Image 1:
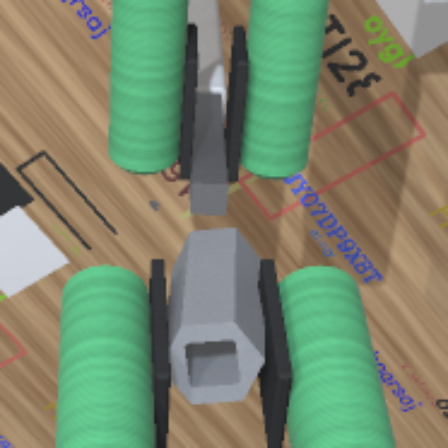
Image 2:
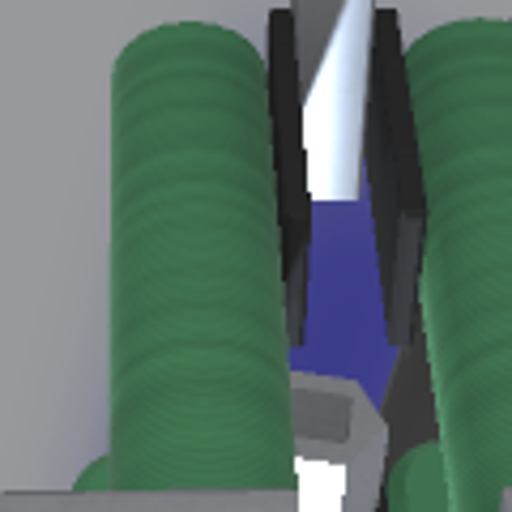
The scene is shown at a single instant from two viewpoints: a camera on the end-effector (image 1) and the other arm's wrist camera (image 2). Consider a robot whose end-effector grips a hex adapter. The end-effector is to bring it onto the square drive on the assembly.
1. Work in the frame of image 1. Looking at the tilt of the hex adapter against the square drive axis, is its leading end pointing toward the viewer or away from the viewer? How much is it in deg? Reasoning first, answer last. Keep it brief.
If it were straight, the hex adapter would be seen about 35° from end-on
It's seen about 26° from end-on
Its tail end leans 35 - 26 = 9° toward the viewer, so its leading end points away from the viewer
Answer: 9 degrees away
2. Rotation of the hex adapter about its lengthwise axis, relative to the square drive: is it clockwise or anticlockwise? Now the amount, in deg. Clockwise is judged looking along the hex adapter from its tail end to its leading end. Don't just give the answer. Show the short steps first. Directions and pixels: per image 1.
Across its leading end, its midline runs from [175, 267] to [259, 260]
Matched to the square drive, that would run from [174, 261] to [259, 266]
So it's rolled about 10° anticlockwise
Answer: 10 degrees anticlockwise
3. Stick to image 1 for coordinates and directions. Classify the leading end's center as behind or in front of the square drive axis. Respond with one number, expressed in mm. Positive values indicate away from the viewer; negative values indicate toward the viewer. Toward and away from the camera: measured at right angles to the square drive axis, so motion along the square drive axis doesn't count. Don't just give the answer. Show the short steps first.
Image 1: leading end at [217, 264], square drive at [209, 199]
Image 2: leading end at [314, 414], square drive at [321, 174]
Let g be the gap along the axis, d the offset away from image 1's camera, and s the offset to the right in image 1
s ≈ 0.7 mm
In image 1 it looks 9.9 mm out along the axis: 0.53 g + 0.85 d = 9.9
In image 2 it looks 22.0 mm out along the axis: 0.73 g - 0.69 d = 22.0
Solving: g = 25.9 mm, d = -4.5 mm
Answer: -4.5
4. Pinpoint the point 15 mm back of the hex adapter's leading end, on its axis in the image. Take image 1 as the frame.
[215, 310]
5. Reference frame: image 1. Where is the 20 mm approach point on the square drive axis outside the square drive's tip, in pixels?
[212, 266]
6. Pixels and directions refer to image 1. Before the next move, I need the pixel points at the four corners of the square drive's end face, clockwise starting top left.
[191, 183], [228, 184], [226, 215], [189, 214]
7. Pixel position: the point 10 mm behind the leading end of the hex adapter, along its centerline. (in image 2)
[304, 495]
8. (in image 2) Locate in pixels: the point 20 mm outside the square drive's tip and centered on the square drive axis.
[311, 332]
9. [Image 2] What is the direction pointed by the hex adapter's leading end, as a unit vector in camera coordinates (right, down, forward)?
[0.06, -0.86, -0.51]
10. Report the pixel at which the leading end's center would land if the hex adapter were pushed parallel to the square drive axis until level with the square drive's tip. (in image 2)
[327, 212]
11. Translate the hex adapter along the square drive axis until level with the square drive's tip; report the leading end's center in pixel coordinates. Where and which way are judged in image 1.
[211, 176]
